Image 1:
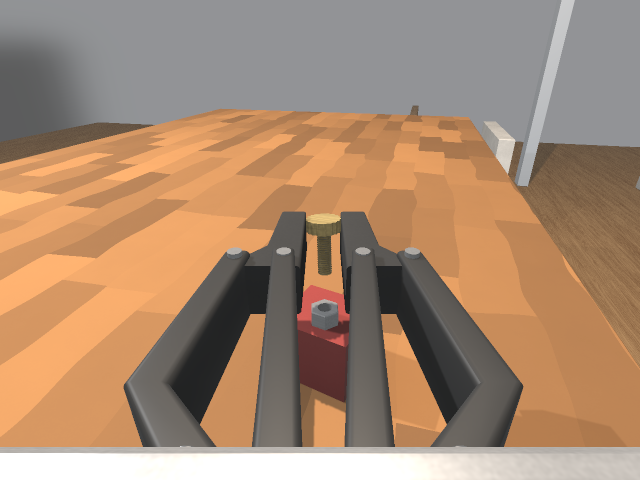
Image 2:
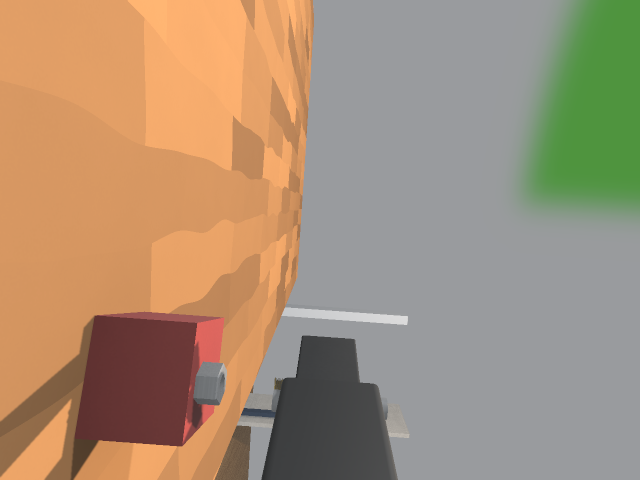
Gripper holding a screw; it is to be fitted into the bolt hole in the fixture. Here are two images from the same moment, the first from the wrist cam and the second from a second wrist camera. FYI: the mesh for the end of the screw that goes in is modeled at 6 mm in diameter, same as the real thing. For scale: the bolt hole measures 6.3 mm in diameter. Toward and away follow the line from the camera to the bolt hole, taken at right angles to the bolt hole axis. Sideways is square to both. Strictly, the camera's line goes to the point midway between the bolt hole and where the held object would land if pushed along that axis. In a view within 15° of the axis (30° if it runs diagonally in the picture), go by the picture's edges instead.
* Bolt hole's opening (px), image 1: [324, 307]
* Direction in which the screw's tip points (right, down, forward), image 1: [0.03, 0.94, 0.35]
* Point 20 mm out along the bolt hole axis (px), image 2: [282, 388]

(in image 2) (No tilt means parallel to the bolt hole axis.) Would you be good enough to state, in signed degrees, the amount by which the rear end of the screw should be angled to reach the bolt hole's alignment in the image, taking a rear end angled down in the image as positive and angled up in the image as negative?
+5°

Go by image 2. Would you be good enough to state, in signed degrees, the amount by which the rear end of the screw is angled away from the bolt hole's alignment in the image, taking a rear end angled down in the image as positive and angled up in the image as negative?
-5°
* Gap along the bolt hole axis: 17 mm
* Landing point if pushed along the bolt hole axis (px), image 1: [324, 306]
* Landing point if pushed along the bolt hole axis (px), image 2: [222, 382]
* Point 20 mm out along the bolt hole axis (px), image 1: [324, 268]
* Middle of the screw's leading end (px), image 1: [325, 272]
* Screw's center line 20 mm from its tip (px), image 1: [323, 228]
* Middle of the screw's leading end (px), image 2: [274, 386]

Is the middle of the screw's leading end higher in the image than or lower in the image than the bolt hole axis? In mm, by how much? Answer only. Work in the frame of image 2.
0 mm

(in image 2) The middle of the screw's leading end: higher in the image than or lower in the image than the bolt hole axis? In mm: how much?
0 mm
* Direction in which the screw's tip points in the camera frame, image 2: [-1.00, -0.01, -0.08]
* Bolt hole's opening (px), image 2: [222, 384]
